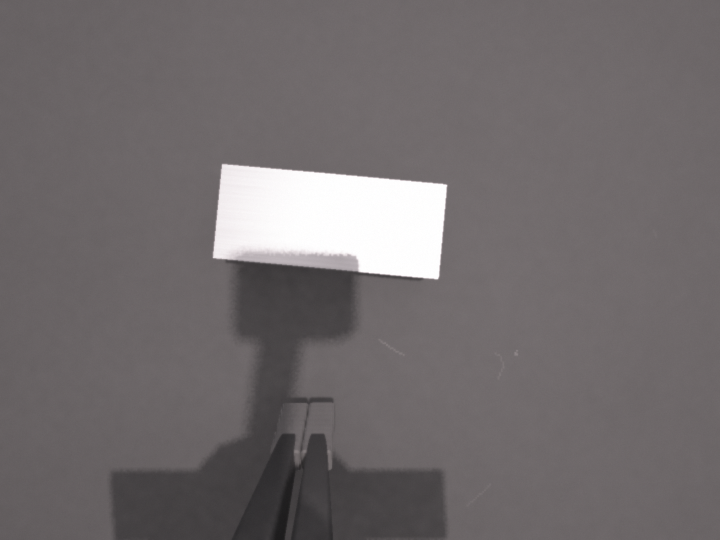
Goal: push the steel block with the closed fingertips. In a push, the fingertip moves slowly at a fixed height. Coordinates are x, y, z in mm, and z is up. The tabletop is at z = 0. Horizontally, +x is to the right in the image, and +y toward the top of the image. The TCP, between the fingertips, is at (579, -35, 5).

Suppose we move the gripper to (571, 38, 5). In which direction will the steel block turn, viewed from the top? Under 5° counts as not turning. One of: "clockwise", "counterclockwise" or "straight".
clockwise
